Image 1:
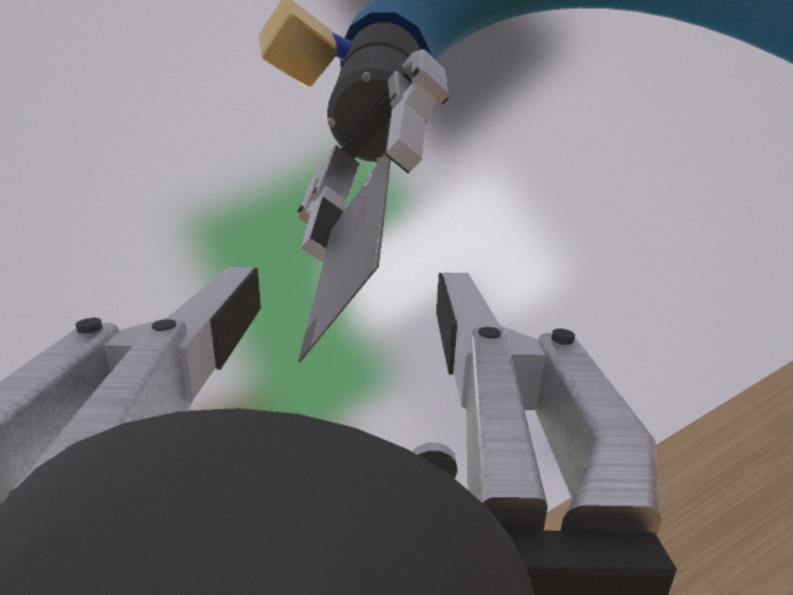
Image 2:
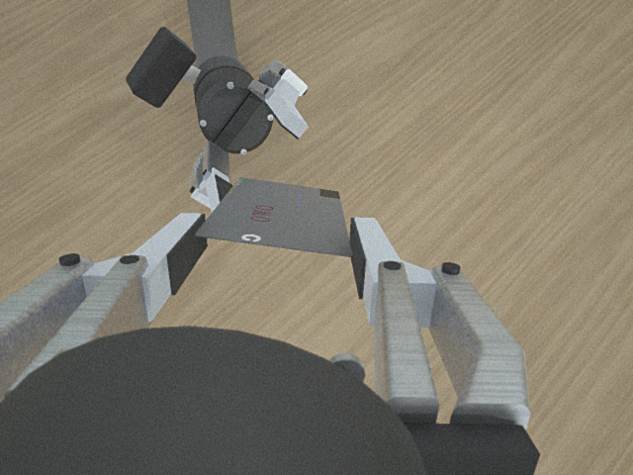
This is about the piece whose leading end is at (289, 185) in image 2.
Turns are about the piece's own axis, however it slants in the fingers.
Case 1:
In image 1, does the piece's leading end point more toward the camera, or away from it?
toward

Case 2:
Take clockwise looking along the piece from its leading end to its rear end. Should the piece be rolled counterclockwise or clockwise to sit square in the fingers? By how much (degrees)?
clockwise, 7°

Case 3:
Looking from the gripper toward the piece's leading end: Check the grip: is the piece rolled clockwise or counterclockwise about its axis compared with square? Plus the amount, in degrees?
clockwise, 7°
